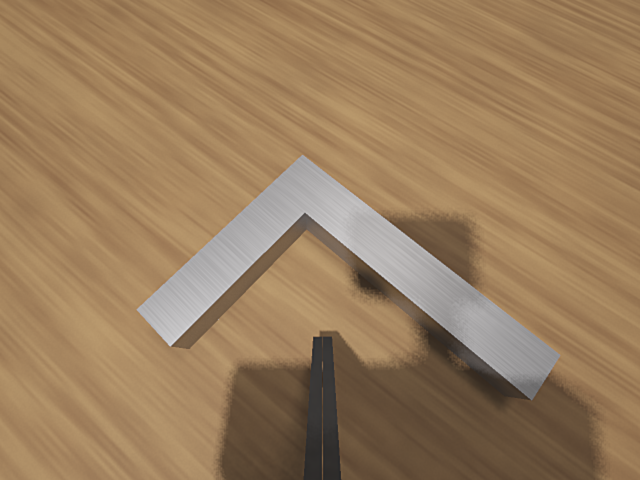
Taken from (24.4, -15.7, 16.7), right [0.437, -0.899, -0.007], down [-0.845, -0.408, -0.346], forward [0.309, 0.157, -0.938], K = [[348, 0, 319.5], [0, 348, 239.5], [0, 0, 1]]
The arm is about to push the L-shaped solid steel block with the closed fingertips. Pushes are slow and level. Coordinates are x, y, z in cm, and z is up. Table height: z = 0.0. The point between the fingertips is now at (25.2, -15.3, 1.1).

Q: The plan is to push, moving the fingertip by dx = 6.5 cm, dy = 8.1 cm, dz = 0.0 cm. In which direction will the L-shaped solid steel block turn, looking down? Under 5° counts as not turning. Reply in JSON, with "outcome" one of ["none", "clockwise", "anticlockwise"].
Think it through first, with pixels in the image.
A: The push goes from (322, 347) to (237, 160).
In the image, it goes mostly up.
The center of mass is at (336, 267).
The push's line passes left of the center of mass.
Pushing up, left of the center of mass, turns it clockwise.
Answer: {"outcome": "clockwise"}

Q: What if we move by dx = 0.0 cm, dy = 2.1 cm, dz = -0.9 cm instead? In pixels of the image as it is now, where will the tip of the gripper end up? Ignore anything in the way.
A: (282, 328)

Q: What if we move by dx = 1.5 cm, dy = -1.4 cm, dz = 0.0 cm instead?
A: (365, 329)
